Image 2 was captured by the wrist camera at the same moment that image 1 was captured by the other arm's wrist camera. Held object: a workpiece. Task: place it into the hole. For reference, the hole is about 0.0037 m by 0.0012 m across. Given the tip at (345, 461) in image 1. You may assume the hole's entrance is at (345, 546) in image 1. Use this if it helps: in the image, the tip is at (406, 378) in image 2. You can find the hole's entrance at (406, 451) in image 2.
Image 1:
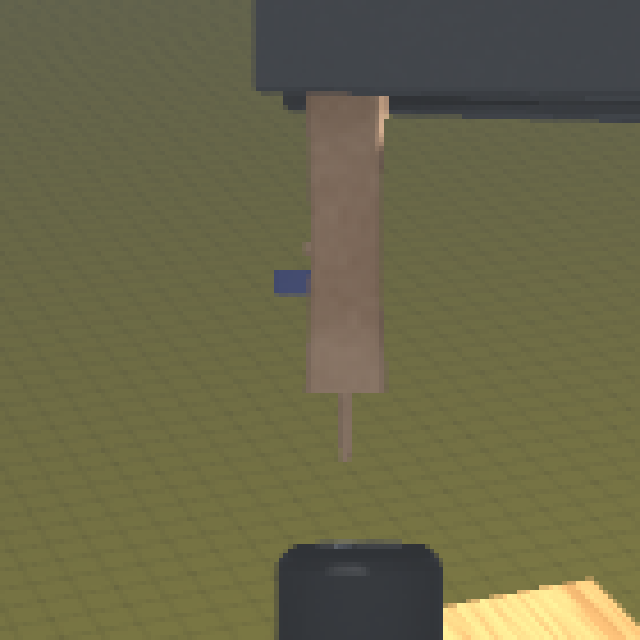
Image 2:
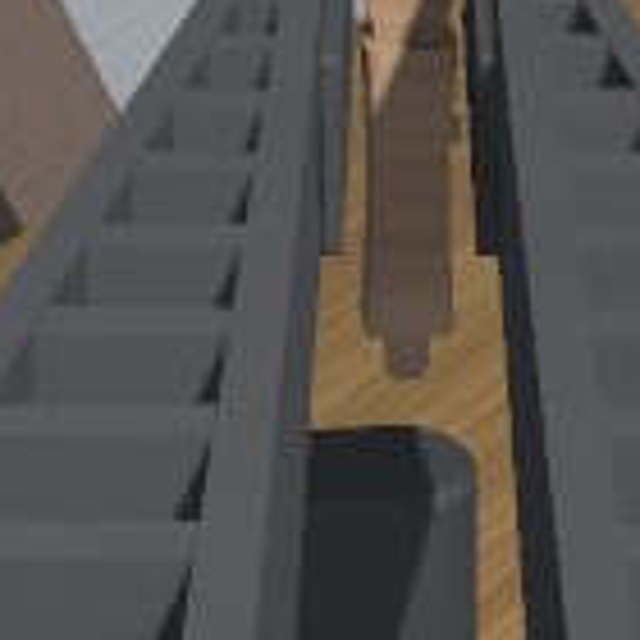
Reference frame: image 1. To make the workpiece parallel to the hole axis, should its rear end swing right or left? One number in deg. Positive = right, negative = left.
0
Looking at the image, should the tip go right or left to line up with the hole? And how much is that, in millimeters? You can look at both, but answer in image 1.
Left, 0.1 mm
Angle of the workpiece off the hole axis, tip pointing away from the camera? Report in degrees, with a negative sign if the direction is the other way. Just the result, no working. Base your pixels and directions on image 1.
0
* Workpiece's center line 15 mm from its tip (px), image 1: (345, 259)
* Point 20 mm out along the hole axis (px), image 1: (345, 279)
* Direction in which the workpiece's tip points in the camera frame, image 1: [0.00, 0.99, 0.14]
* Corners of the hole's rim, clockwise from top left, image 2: (381, 449), (428, 446), (430, 454), (383, 457)
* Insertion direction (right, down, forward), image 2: [0.01, 0.96, 0.29]
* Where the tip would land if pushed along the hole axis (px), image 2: (406, 452)
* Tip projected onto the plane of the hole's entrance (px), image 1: (345, 546)
